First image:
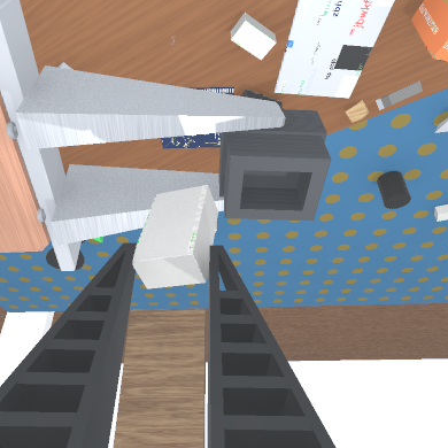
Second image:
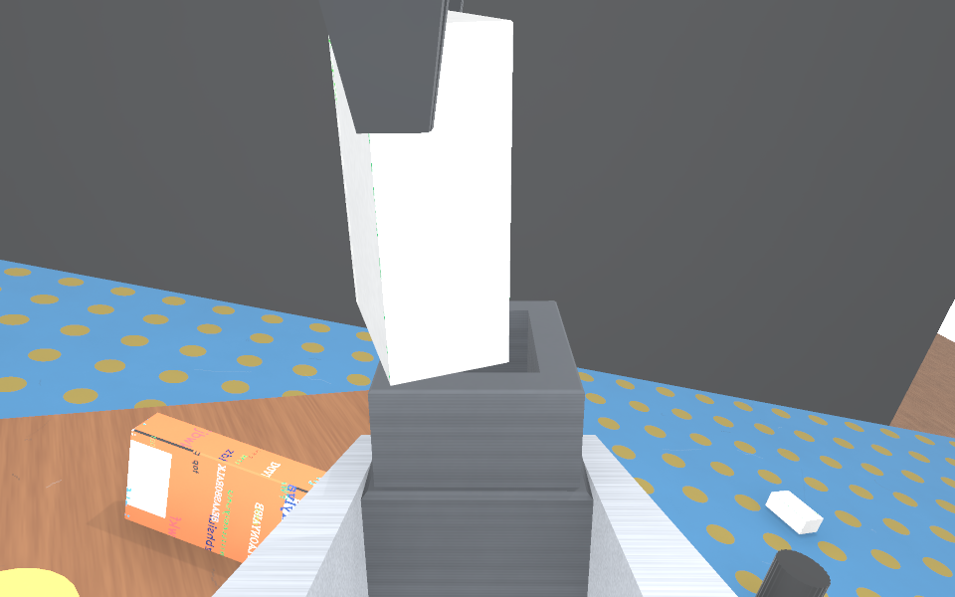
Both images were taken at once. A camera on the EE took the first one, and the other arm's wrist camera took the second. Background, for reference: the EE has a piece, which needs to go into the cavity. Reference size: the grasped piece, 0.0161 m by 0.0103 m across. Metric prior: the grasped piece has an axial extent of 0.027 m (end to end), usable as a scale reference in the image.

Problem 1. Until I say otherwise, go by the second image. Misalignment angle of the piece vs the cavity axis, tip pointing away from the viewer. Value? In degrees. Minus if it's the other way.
+7
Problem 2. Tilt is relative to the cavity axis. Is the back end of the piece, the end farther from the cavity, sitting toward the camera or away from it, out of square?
Toward the camera
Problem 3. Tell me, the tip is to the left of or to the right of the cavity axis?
left
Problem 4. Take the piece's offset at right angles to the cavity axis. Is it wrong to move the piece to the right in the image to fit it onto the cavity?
No
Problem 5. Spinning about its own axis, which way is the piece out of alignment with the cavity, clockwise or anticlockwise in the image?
It's out anticlockwise.
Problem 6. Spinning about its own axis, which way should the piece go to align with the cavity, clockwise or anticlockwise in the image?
It should go clockwise.
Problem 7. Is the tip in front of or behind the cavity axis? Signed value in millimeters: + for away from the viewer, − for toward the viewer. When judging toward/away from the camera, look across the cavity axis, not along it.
-27.8
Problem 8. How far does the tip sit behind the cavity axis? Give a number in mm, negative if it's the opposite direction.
-27.8
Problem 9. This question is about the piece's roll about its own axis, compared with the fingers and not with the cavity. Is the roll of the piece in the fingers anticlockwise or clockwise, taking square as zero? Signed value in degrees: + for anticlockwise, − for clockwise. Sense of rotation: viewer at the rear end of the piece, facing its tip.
+20
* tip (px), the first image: (187, 203)
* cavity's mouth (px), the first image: (274, 191)
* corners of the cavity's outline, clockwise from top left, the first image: (244, 170), (312, 172), (302, 210), (239, 208)
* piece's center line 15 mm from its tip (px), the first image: (177, 238)
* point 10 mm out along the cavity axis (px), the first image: (278, 211)
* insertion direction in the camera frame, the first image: [0.00, -0.66, 0.75]
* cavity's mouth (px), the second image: (477, 338)
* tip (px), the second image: (425, 329)
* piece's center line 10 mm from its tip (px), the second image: (420, 229)
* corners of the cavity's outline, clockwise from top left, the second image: (426, 310), (528, 310), (540, 372), (412, 372)
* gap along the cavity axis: 12.9 mm
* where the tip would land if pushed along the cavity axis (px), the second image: (430, 448)
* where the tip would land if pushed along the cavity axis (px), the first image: (189, 177)
